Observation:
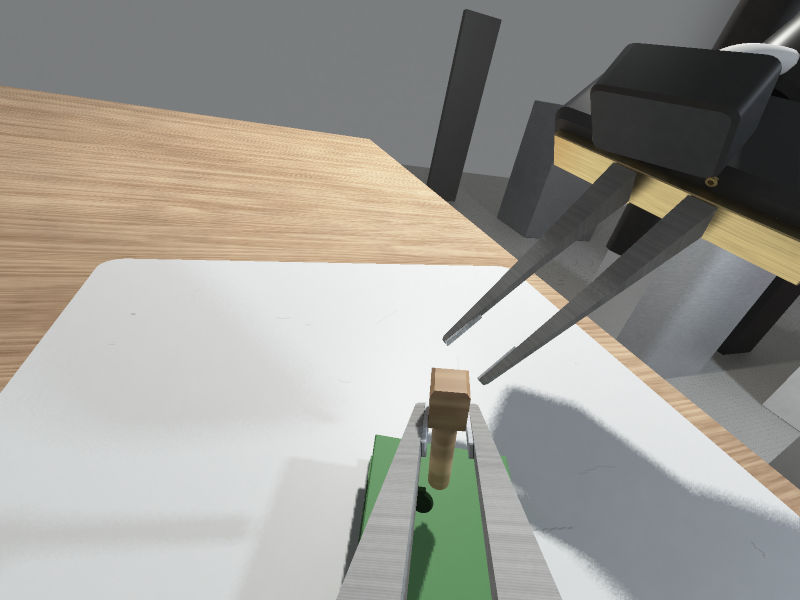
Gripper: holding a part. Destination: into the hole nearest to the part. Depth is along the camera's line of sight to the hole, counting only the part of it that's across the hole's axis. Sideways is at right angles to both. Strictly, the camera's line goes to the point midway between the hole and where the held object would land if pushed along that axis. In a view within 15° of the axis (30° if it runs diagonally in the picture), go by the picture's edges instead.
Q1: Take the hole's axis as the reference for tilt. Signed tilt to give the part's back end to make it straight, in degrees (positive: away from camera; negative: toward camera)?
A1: +7°
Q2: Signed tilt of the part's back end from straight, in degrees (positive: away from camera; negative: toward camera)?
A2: -7°
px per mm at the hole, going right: 3.0
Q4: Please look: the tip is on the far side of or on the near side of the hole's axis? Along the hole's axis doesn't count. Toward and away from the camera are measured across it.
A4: far side
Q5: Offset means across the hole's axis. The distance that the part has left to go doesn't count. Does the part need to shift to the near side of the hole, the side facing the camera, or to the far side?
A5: near
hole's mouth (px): x=421, y=501
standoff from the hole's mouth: 13 mm
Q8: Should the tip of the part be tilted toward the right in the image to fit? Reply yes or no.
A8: no
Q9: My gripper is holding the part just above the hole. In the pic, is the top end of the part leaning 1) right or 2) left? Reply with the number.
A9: 2
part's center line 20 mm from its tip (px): x=443, y=442
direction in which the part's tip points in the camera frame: [-0.01, 0.83, 0.56]
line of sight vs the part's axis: 30 degrees
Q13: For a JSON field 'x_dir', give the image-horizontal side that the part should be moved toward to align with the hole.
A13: left
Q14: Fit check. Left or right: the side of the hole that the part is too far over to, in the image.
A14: Right
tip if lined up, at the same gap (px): x=429, y=479
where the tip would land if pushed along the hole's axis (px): x=430, y=500
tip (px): x=438, y=479
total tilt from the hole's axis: 10 degrees
